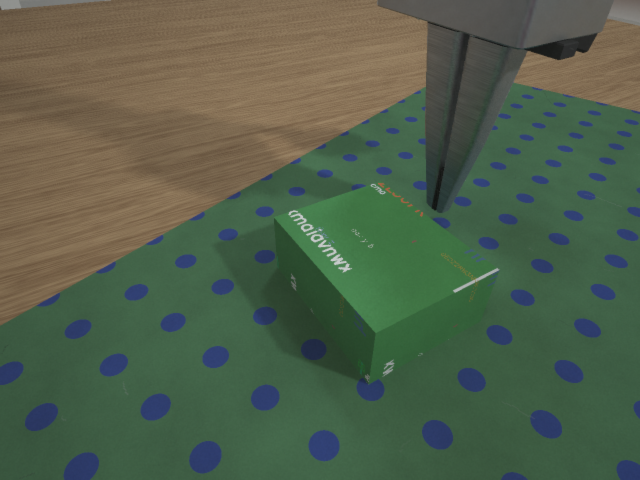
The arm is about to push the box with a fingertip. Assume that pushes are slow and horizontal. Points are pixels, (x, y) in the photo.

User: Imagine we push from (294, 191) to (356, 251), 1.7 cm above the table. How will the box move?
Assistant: It slides along with almost no turn.
